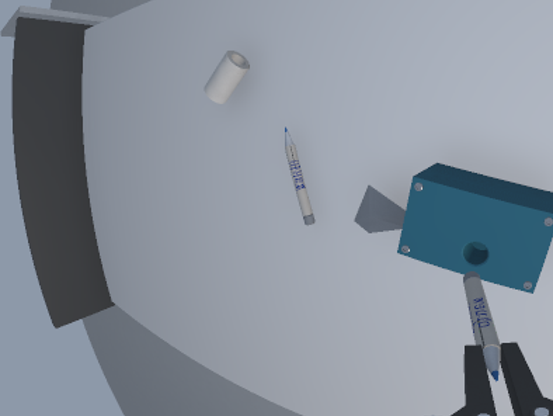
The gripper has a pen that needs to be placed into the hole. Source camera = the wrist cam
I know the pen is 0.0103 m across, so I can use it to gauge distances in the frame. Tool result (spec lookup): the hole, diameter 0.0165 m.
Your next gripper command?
Swing the pen's tail end 16 degrees to the left and 7 degrees away from the viewer, pivoting on its leading end. Move the pen 4.2 mm to the left and 4.6 mm toward the viewer. Then slide it straight in.
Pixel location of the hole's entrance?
[475, 254]
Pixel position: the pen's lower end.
[471, 278]
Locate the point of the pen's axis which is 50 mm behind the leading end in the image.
[482, 322]
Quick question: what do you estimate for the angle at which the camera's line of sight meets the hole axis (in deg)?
25 degrees
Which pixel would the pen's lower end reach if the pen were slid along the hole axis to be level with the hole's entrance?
[478, 262]
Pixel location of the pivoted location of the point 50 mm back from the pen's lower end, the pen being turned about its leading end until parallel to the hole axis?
[450, 322]
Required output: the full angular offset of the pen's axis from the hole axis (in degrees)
17 degrees
